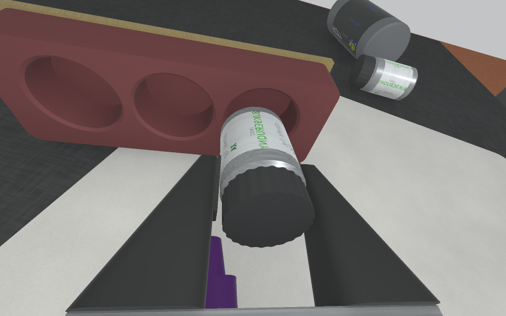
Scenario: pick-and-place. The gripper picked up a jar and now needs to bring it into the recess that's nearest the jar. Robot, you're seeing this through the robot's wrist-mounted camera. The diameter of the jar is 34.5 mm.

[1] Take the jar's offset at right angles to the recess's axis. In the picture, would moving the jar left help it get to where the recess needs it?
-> No
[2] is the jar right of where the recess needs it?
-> no
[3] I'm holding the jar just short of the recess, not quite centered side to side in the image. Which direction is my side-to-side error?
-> Leftward.
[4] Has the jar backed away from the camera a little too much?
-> Yes
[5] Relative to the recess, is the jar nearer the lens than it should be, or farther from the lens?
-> Farther
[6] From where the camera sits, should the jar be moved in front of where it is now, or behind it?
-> in front
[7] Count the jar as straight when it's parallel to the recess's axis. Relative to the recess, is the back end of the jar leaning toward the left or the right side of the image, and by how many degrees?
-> Toward the right side, 4 degrees
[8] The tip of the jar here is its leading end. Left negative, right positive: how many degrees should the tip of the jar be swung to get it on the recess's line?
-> 4°
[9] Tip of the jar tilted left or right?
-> Left
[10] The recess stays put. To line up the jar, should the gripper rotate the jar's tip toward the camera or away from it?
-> Rotate the tip 9° toward the camera.
